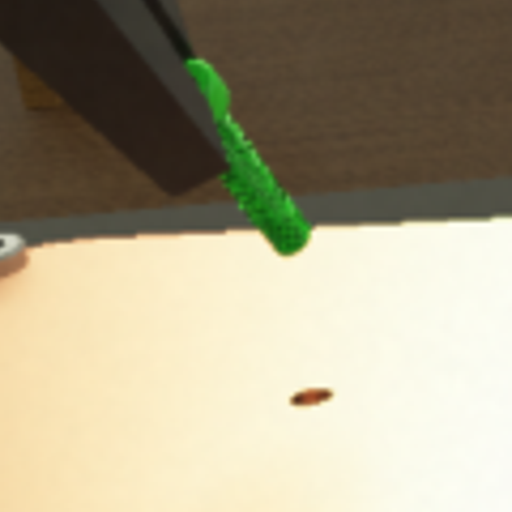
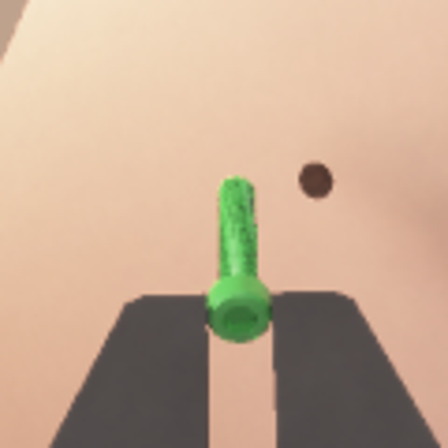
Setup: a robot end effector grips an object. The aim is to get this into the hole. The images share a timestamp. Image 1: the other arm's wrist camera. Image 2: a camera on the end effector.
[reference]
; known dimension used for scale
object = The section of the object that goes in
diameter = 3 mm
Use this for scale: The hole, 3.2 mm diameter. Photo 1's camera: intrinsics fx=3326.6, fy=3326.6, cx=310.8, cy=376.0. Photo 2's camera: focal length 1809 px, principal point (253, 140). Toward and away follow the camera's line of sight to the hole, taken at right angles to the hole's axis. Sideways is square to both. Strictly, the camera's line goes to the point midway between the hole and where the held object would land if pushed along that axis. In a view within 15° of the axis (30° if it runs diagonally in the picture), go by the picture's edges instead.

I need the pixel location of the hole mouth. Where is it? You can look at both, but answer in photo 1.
(311, 397)

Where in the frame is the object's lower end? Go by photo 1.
(293, 240)

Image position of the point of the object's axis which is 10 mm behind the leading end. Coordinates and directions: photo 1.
(229, 153)

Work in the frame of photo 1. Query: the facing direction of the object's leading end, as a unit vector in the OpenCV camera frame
[0.41, 0.53, 0.74]

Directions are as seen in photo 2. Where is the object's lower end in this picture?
(236, 191)

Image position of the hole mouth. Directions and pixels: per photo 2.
(315, 180)

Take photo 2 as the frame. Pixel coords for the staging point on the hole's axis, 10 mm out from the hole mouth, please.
(263, 204)

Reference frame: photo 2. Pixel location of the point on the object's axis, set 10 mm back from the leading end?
(238, 262)

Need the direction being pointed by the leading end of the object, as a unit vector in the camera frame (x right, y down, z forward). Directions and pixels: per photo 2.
[-0.02, -0.51, 0.86]

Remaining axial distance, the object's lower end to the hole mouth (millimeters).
10 mm

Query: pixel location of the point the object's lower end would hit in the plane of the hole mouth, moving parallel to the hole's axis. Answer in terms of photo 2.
(292, 167)

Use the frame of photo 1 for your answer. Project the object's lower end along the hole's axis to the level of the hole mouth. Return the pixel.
(320, 382)

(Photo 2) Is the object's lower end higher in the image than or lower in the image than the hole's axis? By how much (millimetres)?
higher, 2 mm

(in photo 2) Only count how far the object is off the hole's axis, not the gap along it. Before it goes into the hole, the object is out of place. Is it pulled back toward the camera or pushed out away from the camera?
Pushed out

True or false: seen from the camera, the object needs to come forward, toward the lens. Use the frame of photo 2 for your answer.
True

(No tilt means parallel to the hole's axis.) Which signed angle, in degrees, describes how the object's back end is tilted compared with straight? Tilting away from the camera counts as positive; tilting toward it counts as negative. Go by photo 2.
-16°

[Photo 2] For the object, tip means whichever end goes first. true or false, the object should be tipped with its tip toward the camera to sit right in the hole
true
